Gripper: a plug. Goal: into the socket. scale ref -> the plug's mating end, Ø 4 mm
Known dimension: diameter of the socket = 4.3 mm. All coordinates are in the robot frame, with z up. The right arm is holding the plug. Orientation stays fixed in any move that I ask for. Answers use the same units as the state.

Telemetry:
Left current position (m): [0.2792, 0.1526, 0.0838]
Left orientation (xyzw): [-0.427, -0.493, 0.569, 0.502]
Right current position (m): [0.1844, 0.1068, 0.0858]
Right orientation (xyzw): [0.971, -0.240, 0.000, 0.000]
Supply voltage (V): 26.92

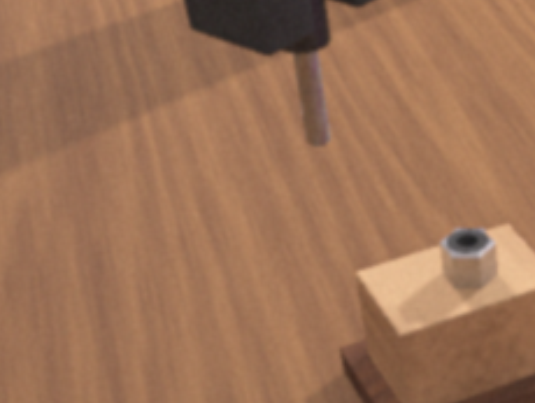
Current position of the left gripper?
[0.2792, 0.1526, 0.0838]

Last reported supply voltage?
26.92 V

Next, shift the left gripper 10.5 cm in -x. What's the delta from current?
[-0.1050, 0.0000, 0.0000]
